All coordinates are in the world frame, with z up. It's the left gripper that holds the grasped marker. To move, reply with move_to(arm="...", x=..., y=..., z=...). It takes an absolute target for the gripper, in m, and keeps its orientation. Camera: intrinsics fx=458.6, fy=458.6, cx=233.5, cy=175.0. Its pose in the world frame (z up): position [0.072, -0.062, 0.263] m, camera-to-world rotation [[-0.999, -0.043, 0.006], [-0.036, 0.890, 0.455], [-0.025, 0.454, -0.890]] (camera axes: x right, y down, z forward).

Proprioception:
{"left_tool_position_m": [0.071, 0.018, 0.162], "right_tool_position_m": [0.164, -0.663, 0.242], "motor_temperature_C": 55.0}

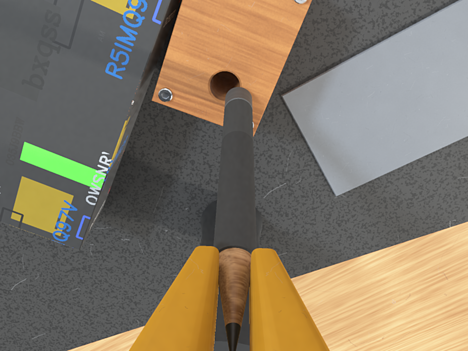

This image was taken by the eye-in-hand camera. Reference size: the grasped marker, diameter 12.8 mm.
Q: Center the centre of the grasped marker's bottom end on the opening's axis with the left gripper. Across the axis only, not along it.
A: move_to(arm="left", x=0.078, y=0.013, z=0.162)
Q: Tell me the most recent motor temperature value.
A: 55.0 C
